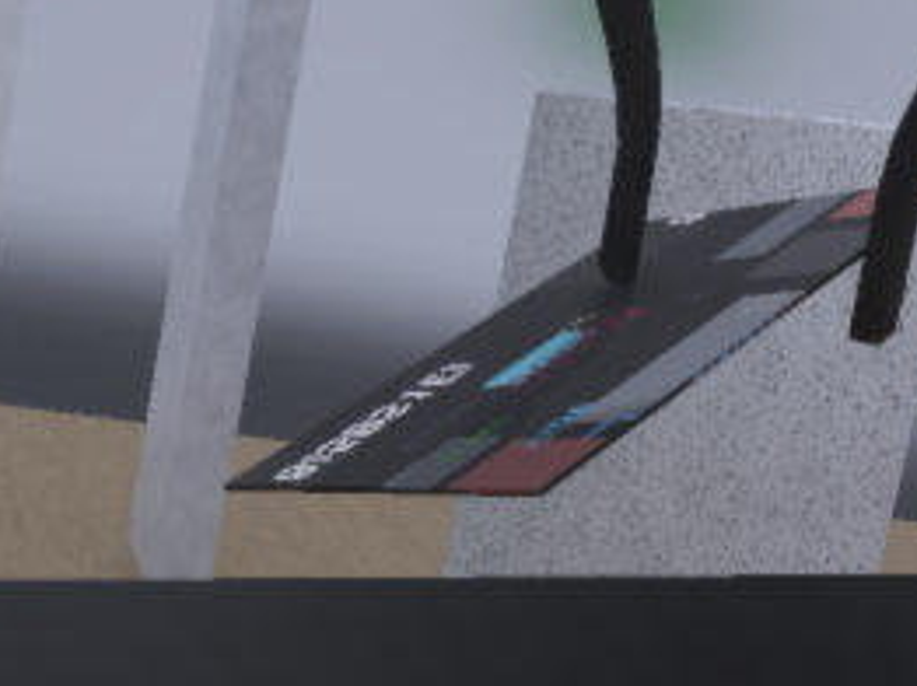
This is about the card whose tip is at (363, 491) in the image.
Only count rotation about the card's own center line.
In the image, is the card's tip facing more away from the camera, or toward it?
toward
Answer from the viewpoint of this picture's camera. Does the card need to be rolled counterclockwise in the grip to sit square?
no
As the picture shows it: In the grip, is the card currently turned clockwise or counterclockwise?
counterclockwise
